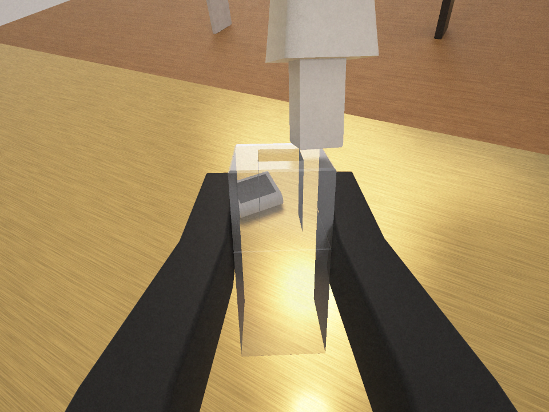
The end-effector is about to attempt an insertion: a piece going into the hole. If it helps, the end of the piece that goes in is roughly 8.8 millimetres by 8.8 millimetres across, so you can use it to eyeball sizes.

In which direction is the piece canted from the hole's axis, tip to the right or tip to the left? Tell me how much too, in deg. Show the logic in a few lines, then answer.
Tip at [315, 145]
20 mm back along its center line: [316, 38]
If it were straight, that would be at [318, 38]
The difference has a component of 2.3 px to the left
At about 5.4 px/mm, that's 2.3 / 5.4 = 0.4 mm
Its tail end leans asin(0.4 / 20) = 1° that way, so its tip points to the right
=> right, 1°
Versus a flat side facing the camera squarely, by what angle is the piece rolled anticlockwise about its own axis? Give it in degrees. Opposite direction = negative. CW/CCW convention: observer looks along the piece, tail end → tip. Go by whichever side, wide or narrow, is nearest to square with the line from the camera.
17
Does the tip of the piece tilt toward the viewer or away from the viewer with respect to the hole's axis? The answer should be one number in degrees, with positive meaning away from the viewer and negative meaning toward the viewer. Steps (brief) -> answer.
If it were straight, the piece would be seen about 76° from end-on
It's seen about 79° from end-on
Its tail end leans 79 - 76 = 3° away from the viewer, so its tip points toward the viewer
=> -3
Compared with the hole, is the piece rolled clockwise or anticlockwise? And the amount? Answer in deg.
anticlockwise, 9°
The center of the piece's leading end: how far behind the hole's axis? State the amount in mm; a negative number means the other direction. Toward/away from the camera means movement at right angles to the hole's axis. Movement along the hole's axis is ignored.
-0.5
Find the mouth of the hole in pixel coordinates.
[279, 154]
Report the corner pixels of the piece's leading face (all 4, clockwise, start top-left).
[291, 142], [327, 140], [341, 147], [300, 150]
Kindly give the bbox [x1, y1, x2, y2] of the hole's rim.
[257, 148, 303, 161]
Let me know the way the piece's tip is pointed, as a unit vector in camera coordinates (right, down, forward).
[0.03, 0.94, 0.35]
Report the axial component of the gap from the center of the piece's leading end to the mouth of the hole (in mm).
2.2 mm
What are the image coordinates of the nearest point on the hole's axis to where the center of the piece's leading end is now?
[279, 144]
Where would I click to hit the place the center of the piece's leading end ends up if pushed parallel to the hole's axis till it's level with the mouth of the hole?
[314, 155]
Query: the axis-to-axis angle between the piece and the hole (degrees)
4°
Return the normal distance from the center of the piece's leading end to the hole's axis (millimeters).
7.5 mm
